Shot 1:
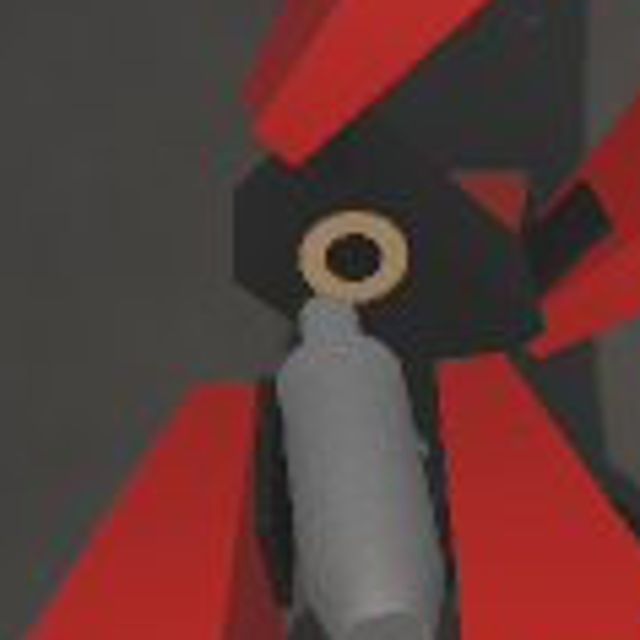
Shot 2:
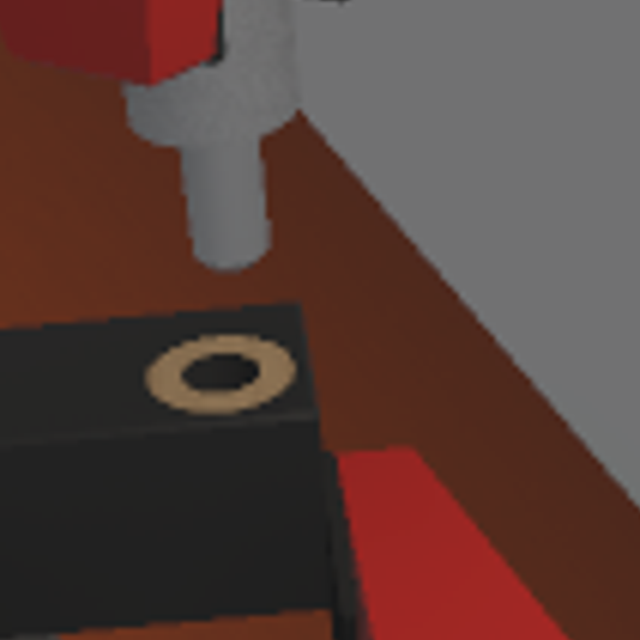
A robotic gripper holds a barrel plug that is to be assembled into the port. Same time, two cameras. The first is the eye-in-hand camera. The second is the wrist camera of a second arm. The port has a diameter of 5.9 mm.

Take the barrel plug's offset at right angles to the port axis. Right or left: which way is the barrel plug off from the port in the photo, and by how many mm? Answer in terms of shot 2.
Right, 2 mm
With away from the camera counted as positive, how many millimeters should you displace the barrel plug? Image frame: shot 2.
-3 mm
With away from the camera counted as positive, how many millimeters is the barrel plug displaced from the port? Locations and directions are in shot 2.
3 mm
